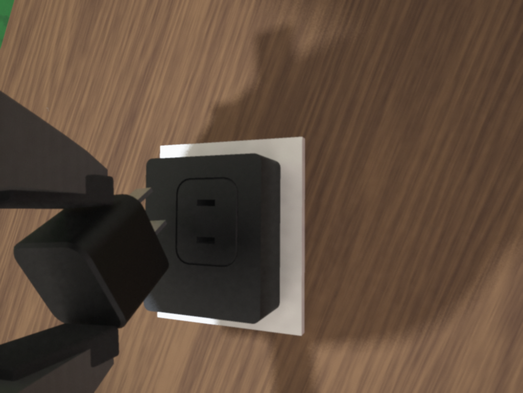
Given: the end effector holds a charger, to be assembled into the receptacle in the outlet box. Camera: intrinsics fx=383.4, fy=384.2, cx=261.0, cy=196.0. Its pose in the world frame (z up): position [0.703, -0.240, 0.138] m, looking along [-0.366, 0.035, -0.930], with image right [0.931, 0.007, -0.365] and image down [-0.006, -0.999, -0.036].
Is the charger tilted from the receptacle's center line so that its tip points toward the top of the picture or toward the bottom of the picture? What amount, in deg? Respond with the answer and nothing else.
33 degrees up
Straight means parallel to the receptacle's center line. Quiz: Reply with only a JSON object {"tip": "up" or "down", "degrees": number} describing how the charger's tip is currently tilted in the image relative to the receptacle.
{"tip": "up", "degrees": 33}
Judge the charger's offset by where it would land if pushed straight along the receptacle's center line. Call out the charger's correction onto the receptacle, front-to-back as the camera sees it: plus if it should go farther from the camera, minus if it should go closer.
-16.0 mm
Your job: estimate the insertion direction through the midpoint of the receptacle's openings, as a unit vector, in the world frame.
[0.00, 0.00, -1.00]
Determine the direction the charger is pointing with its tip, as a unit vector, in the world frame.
[-0.01, 0.54, -0.84]
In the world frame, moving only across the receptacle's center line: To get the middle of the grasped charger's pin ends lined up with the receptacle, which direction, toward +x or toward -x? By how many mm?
16.1 mm +x
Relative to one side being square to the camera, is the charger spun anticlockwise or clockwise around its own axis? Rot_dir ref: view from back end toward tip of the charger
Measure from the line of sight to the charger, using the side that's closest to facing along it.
Clockwise
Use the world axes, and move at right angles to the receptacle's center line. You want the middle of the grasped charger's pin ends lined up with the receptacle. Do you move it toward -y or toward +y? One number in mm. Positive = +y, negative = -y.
-5.1
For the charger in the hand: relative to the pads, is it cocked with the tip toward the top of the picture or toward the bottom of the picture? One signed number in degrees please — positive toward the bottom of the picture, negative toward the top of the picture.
-32
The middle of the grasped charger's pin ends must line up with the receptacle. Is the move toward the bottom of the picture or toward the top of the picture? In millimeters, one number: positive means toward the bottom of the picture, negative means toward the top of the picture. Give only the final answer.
5.4
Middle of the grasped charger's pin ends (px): (152, 206)
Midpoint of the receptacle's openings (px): (205, 221)
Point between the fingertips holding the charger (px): (88, 265)
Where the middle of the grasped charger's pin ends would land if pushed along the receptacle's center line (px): (166, 206)
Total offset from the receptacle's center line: 16.9 mm
